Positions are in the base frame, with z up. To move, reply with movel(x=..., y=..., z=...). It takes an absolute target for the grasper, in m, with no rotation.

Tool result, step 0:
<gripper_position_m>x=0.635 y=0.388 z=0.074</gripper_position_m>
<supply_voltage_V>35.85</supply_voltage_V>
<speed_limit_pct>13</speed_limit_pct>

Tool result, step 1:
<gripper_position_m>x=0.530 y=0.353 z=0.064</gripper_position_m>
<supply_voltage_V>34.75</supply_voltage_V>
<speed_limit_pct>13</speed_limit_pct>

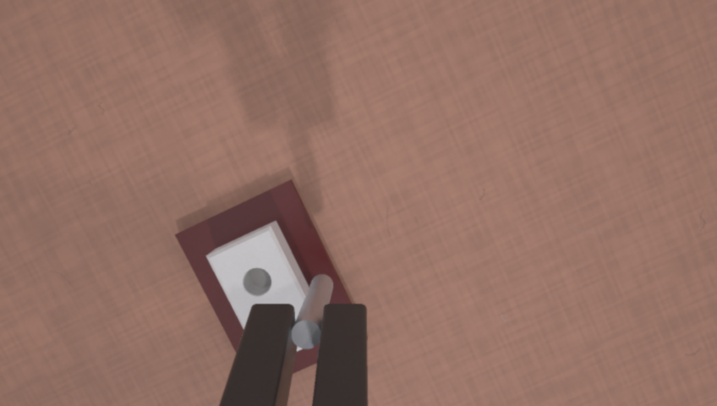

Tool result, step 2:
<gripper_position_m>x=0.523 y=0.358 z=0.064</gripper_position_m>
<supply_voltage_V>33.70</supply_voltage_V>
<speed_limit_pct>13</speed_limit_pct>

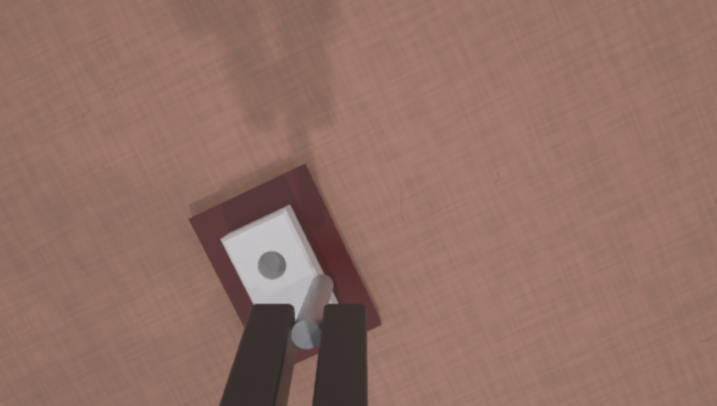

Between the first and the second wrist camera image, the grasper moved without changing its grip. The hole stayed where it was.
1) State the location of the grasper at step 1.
x=0.530 y=0.353 z=0.064

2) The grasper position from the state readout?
x=0.523 y=0.358 z=0.064
